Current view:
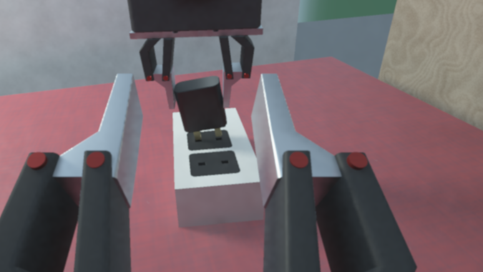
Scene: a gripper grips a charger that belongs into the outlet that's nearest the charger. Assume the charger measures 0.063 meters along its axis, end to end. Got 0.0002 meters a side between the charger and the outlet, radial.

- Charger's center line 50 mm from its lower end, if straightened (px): (207, 93)
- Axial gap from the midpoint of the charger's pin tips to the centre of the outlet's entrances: 3.5 mm

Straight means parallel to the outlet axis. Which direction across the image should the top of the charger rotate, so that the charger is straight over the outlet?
Right
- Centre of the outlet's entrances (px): (208, 139)
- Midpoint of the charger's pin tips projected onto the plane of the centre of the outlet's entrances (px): (208, 140)
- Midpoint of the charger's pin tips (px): (208, 137)

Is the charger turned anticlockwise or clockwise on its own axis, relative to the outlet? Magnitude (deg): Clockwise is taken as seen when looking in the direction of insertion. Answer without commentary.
Clockwise, 7 degrees

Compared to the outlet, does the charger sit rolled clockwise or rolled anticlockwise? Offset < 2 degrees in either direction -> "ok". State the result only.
Clockwise

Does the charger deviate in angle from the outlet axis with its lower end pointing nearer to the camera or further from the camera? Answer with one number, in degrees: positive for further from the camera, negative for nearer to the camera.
1
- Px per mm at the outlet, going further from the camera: 0.5
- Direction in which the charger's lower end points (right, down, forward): [0.20, 0.85, 0.48]
